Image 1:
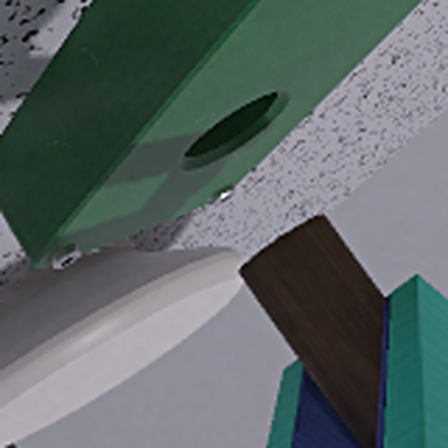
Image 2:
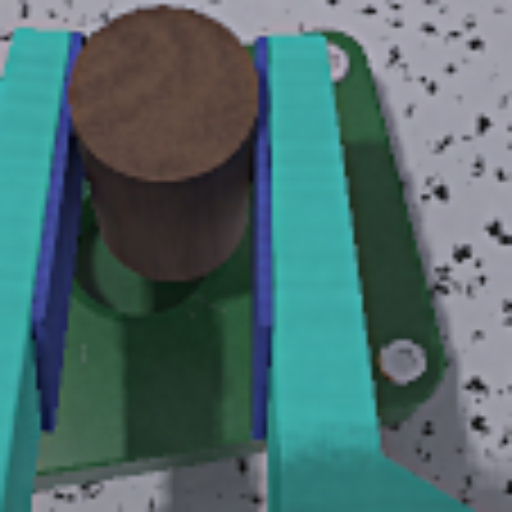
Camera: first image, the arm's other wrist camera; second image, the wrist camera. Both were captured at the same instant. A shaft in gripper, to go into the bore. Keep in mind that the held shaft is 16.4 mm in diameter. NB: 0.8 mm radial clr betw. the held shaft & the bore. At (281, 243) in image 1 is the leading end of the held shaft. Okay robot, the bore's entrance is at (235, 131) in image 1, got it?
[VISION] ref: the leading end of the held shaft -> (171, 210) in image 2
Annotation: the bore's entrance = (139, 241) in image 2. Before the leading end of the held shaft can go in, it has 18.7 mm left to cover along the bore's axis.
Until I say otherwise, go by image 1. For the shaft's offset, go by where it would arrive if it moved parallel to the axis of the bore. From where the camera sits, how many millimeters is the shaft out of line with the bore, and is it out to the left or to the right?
4.2 mm, to the left
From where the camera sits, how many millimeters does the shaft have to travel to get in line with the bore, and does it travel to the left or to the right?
4.2 mm, to the right
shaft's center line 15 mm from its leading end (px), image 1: (337, 322)
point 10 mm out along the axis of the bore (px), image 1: (271, 182)
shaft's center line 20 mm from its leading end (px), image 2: (168, 159)
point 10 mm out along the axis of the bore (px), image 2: (135, 221)
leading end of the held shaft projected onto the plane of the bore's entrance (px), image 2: (175, 249)
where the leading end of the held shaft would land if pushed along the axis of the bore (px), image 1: (215, 148)
